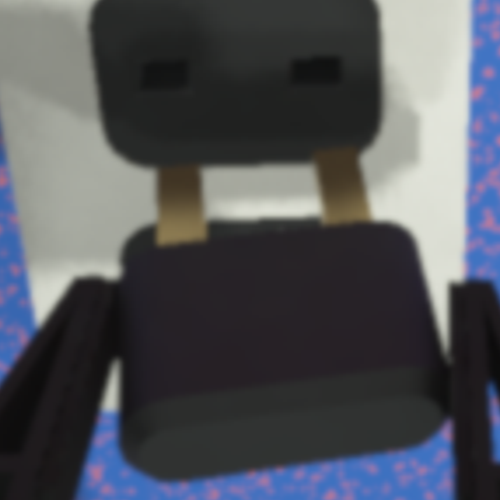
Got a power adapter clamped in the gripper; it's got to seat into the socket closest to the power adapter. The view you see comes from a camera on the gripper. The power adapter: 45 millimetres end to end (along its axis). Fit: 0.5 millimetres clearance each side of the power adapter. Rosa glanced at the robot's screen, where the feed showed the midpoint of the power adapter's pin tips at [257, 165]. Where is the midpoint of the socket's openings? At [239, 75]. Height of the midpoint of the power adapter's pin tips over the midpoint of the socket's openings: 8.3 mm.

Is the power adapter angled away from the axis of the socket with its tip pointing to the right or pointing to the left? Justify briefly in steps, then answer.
Tip at [257, 165]
30 mm back along its center line: [278, 333]
If it were straight, that would be at [248, 320]
The difference has a component of 31.3 px to the right
At about 8.24 px/mm, that's 31.3 / 8.24 = 3.8 mm
Its rear end leans asin(3.8 / 30) = 7° that way, so its tip points to the left
So: Left

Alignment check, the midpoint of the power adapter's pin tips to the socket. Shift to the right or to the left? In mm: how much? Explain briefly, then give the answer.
Tip at [257, 165], socket at [239, 75]
Gap along the axis ≈ 8.3 mm
Pushed straight in, it lands at [259, 130]
Its miss has a component of 24.5 px to the right
Scale that way ≈ 6.91 px/mm
Offset = 24.5 / 6.91 = 3.5 mm
So: 3.5 mm left

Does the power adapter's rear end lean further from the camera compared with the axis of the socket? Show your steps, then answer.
If it were straight, the power adapter would be seen about 38° from end-on
It's seen about 43° from end-on
Its rear end leans 43 - 38 = 5° further from the camera, so its tip points nearer to the camera
So: Yes

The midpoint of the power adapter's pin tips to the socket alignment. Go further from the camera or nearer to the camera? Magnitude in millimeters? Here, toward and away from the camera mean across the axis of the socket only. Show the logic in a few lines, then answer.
Tip at [257, 165], socket at [239, 75]
Gap along the axis ≈ 8.3 mm
Pushed straight in, it lands at [259, 130]
Its miss has a component of 53.9 px further from the camera
Scale that way ≈ 5.68 px/mm
Offset = 53.9 / 5.68 = 9.5 mm
So: 9.5 mm nearer

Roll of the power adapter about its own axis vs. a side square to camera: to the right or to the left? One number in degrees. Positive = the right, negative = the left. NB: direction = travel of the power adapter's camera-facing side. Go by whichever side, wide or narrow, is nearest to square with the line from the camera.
2
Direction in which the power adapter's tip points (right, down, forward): [-0.16, -0.54, 0.83]
